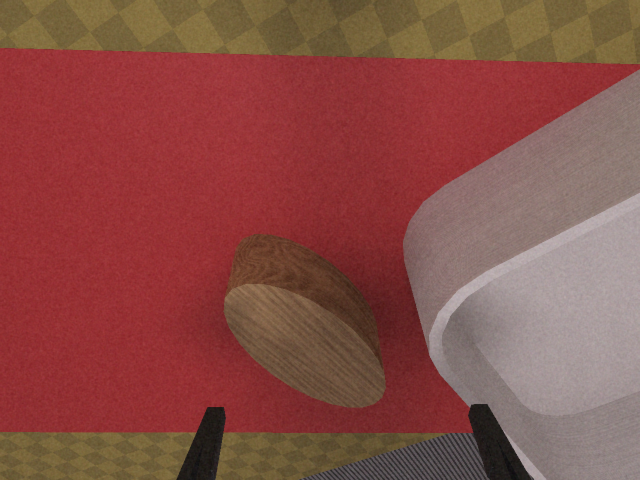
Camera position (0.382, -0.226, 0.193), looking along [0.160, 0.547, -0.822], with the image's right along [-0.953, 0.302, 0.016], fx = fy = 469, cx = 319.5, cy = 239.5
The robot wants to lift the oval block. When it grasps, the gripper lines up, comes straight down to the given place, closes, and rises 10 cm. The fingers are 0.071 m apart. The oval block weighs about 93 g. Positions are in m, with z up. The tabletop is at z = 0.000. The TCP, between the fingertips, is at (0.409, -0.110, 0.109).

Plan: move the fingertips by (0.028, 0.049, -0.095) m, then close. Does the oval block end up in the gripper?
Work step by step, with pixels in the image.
Open fingertips: (241, 318) and (377, 317)
Their height above the table: 0.014 m
Way in: clear.
The fingers overlap it by 0.024 m from their tips.
Width at the pads: 0.061 m
Once gripped, the pads press on it about 30° from head-on.
Weight: about 93 g
Center of mass: (310, 324), 0.001 m horizontally from the middle of where it's gripped
The pads can hold that.
Answer: Yes.

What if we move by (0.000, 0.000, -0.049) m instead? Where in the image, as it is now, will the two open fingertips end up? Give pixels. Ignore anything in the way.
(244, 298) and (433, 297)

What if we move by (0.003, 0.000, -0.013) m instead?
(223, 376) and (448, 374)

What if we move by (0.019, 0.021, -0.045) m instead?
(219, 354) and (396, 352)

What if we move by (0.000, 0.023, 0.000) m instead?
(254, 453) and (478, 451)
